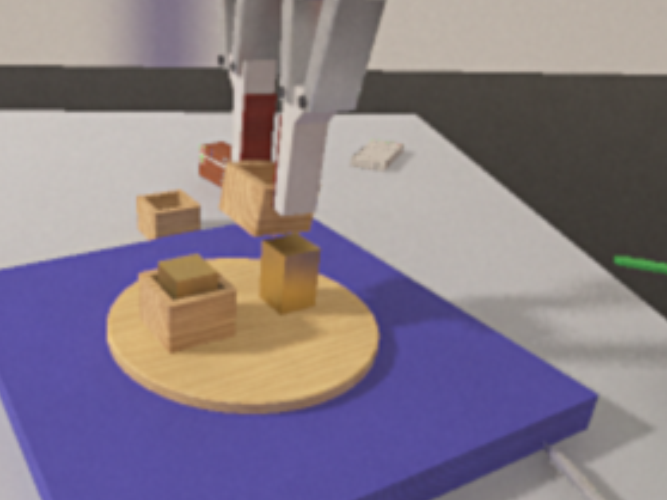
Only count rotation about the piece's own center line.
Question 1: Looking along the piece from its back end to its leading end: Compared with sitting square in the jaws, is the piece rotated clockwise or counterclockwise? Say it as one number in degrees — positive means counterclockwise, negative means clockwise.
+10.4
